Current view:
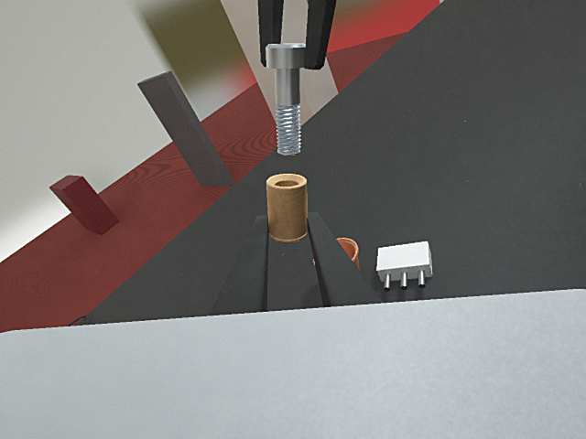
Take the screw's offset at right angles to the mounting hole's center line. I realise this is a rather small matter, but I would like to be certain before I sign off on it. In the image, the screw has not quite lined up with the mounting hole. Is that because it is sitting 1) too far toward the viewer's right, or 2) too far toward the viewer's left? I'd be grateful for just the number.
1

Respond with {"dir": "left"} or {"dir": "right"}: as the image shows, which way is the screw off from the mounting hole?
{"dir": "right"}

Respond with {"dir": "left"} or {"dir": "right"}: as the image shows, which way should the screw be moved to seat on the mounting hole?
{"dir": "left"}

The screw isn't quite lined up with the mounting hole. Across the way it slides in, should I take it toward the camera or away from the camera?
toward

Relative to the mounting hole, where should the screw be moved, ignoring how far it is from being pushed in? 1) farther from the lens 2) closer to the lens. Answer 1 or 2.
2

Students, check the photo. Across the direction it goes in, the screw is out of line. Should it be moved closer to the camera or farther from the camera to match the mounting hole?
Closer
